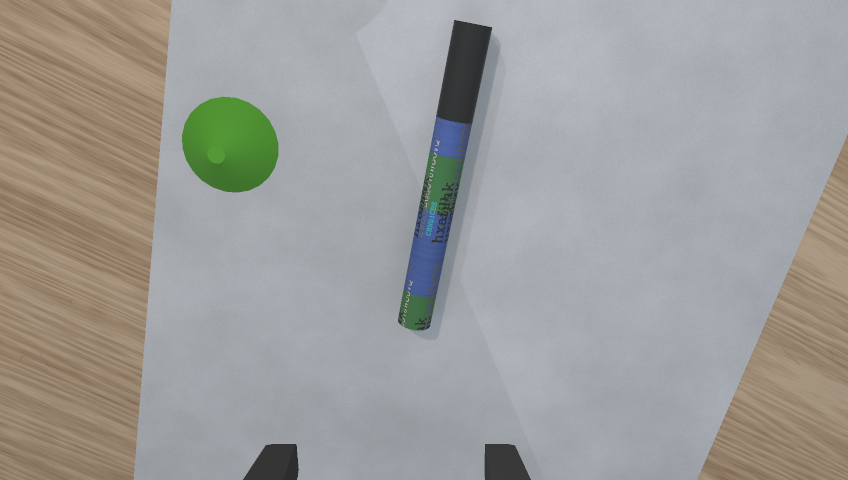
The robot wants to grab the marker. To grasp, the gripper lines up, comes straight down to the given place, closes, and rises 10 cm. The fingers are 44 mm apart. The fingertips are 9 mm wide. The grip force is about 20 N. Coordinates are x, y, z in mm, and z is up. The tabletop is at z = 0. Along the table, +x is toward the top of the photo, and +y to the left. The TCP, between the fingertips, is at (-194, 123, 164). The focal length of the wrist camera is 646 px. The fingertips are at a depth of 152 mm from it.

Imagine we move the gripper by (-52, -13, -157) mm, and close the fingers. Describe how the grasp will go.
The fingers miss it, and close on air.

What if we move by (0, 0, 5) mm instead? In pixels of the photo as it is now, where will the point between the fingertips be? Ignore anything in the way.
(389, 471)
